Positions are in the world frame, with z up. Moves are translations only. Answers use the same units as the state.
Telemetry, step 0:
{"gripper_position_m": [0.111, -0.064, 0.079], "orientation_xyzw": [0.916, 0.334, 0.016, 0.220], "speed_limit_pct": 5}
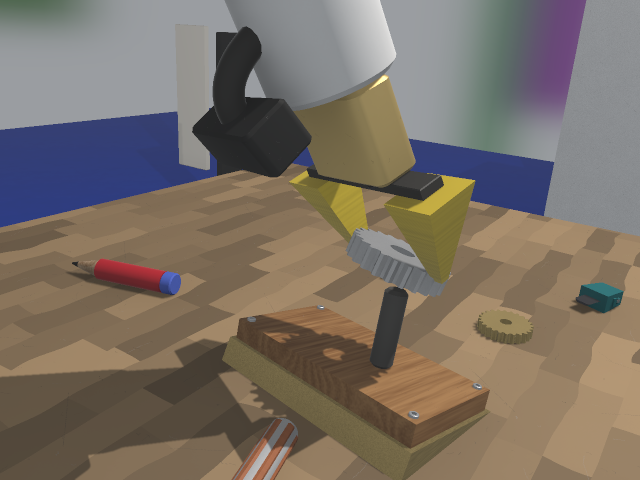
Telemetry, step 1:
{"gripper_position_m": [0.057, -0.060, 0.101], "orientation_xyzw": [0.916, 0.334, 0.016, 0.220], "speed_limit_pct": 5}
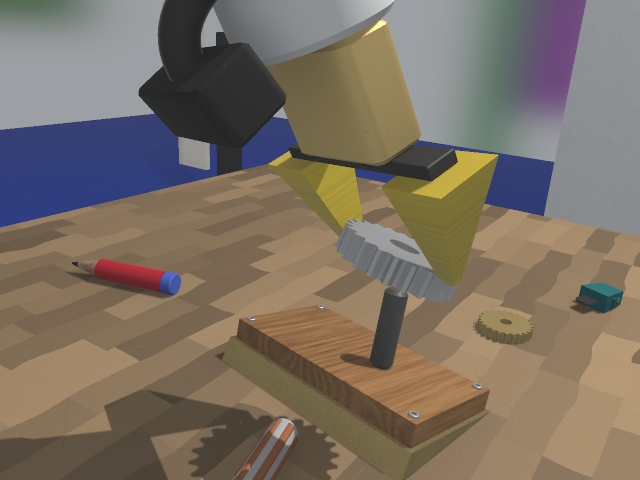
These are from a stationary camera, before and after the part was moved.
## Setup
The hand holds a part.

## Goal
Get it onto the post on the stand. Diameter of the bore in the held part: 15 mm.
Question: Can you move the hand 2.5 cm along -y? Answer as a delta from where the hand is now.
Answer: [0.000, -0.025, 0.000]
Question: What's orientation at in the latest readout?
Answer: [0.916, 0.334, 0.016, 0.220]
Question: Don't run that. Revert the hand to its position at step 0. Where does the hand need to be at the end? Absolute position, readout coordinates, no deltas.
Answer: [0.111, -0.064, 0.079]
